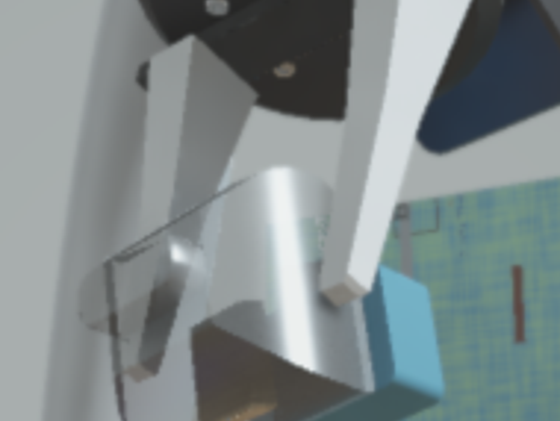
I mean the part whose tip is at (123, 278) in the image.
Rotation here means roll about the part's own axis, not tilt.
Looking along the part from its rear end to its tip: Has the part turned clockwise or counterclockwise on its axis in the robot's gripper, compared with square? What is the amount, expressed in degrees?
clockwise, 6 degrees
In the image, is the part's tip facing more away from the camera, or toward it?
toward
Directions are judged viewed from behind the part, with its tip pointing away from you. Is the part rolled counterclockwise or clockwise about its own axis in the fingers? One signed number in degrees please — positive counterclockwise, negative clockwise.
-6
